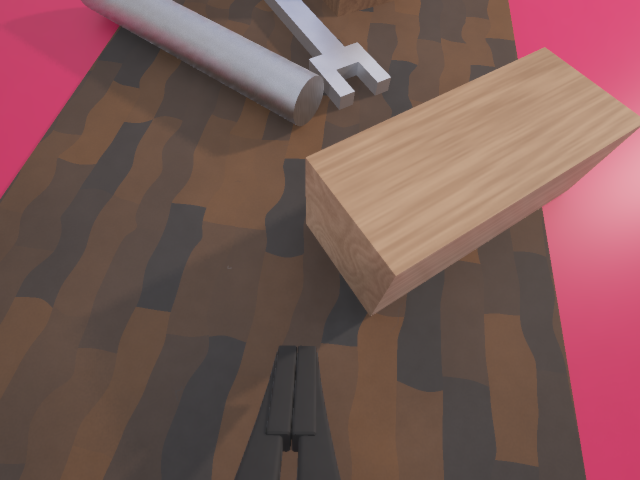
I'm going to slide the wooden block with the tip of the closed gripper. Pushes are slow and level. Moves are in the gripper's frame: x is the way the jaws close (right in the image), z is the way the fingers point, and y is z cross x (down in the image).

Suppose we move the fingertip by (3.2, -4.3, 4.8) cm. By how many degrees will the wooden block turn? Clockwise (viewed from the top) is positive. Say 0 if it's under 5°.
10

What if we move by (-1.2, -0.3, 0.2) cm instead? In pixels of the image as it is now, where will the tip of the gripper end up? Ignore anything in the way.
(268, 342)

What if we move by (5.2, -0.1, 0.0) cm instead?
(427, 353)

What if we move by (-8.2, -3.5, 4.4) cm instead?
(128, 226)

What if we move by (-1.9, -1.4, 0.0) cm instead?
(246, 322)
